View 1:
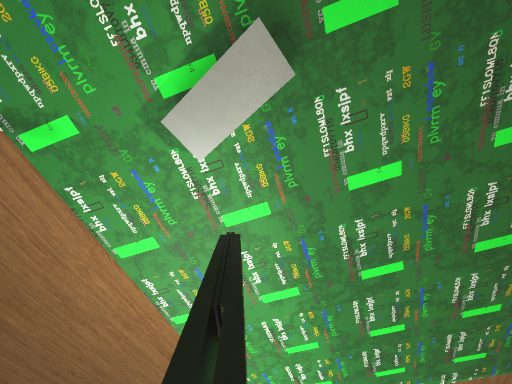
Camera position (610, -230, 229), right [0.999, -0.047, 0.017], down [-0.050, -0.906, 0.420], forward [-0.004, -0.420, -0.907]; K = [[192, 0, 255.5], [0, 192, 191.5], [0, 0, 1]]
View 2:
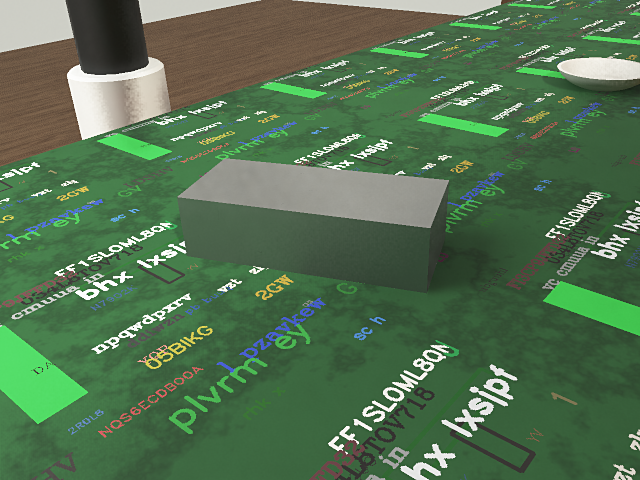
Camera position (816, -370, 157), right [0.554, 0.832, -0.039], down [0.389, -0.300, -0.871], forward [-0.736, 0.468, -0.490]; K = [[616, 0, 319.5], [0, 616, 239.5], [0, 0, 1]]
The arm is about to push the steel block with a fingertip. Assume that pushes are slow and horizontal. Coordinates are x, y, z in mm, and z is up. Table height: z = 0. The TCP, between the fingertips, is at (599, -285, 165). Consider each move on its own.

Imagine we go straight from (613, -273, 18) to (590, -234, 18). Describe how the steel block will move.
It slides along with almost no turn.

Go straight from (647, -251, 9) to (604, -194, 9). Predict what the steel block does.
It slides, and turns counterclockwise by about 35° (seen from above).

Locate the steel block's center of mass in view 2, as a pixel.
(315, 218)

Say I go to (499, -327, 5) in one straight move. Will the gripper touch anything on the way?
No.

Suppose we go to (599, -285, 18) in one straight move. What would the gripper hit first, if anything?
Nothing

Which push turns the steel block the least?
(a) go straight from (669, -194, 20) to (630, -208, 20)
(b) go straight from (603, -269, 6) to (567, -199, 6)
(a)

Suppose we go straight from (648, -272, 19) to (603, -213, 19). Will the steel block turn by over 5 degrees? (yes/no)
yes

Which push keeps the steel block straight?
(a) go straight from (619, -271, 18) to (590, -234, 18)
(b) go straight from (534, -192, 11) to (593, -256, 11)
(a)

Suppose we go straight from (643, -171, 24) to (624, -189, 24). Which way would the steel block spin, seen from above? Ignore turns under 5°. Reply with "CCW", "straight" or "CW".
straight
